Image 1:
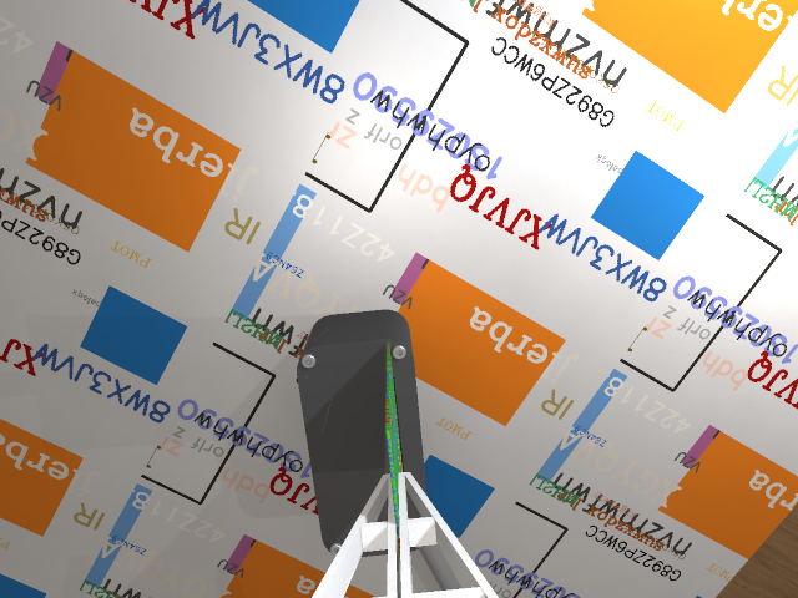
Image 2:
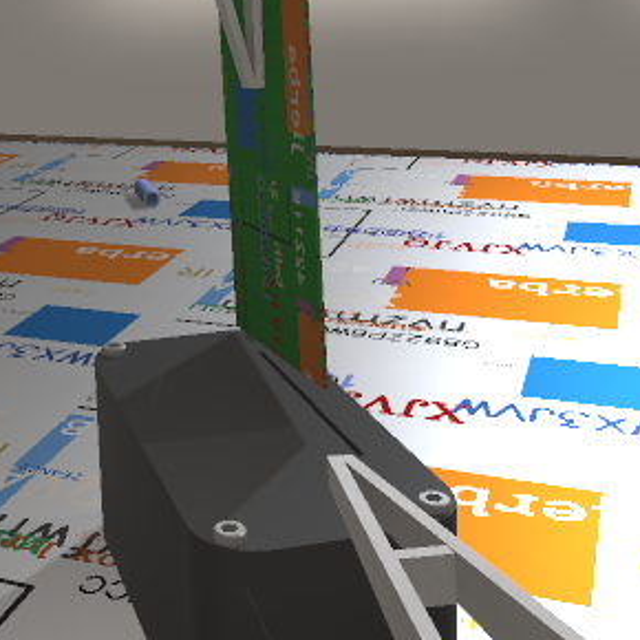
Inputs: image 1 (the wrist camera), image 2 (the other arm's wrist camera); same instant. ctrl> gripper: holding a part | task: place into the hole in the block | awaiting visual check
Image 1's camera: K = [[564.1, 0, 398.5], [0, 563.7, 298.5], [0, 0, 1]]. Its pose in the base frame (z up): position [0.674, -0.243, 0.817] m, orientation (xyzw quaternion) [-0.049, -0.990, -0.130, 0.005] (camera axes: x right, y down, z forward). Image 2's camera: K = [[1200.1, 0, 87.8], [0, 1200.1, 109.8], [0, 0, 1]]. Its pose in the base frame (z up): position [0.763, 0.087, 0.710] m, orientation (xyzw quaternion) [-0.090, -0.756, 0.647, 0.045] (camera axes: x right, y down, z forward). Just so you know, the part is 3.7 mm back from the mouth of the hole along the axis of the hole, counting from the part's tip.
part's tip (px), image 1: (395, 409)
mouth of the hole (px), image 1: (399, 439)
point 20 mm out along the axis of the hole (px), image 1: (400, 467)
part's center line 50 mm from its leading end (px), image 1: (396, 468)
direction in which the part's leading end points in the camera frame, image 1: [-0.02, -0.16, 0.99]
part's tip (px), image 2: (277, 354)
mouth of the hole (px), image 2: (305, 398)
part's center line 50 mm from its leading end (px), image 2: (265, 121)
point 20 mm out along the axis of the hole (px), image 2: (303, 302)
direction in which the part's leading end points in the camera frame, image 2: [0.06, 1.00, 0.06]
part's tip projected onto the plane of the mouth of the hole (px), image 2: (278, 371)
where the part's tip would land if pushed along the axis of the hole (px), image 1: (394, 405)
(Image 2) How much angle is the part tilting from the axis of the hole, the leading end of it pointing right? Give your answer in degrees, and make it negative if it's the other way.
1.7
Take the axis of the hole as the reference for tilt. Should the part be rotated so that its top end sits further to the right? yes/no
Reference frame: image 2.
yes
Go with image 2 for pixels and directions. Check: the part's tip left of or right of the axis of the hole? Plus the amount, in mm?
left, 6 mm
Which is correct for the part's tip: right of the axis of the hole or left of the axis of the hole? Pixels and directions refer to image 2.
left
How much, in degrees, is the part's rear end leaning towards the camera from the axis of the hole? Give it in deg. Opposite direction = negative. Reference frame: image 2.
-5.3
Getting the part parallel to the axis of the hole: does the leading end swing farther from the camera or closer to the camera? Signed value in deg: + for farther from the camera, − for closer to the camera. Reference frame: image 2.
5.3
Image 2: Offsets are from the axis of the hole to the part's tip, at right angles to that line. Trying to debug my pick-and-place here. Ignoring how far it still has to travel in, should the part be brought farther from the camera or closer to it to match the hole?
Closer
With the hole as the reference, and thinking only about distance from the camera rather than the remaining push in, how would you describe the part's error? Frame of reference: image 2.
Further from the camera than the target
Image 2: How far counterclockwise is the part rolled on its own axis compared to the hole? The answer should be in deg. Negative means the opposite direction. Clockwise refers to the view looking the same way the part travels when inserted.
0.0
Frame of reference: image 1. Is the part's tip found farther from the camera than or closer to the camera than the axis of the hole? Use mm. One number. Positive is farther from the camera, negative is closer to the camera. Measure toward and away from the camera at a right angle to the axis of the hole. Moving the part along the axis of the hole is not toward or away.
-15
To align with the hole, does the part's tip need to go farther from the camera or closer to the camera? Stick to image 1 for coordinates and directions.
farther
